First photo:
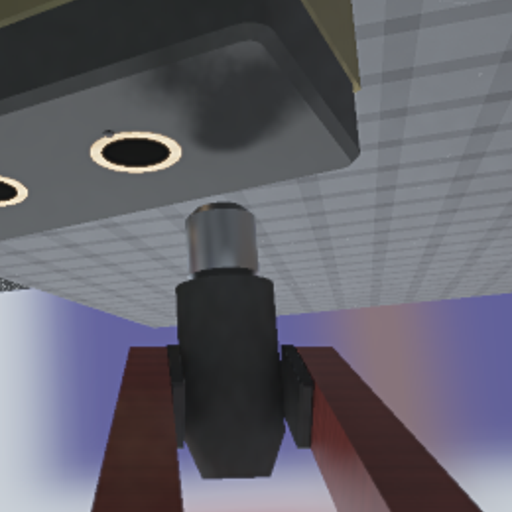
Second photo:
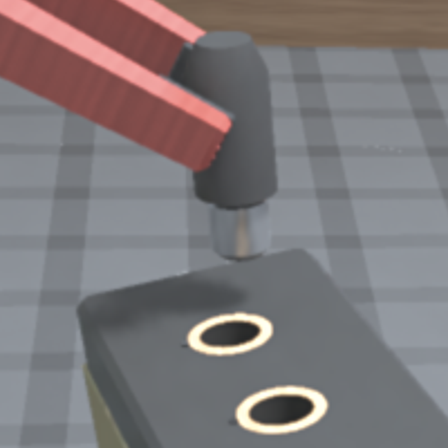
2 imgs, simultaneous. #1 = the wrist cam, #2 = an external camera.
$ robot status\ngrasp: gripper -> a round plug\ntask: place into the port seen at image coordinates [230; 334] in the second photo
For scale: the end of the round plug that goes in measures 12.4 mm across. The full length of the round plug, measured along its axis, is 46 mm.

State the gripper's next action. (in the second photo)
Swing the round plug's back end 3° left, pivoting on its tip. Move the round plug 4.8 mm left and 14.1 mm toward the camera. Then push it straight in.
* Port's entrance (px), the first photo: (135, 153)
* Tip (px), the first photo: (219, 210)
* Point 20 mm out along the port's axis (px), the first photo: (135, 256)
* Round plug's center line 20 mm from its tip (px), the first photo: (226, 320)
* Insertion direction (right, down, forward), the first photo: [0.00, -0.94, 0.33]
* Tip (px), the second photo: (242, 253)
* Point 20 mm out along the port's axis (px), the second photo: (216, 244)
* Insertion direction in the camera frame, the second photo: [0.05, 0.87, 0.48]
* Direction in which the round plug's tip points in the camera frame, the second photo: [0.00, 0.89, 0.46]
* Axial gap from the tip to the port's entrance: 11.1 mm
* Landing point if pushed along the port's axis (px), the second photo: (249, 300)
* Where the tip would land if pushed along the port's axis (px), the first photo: (217, 153)
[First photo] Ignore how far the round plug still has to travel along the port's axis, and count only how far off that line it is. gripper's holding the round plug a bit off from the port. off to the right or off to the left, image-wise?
to the right
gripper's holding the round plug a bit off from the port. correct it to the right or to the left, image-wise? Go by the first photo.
to the left
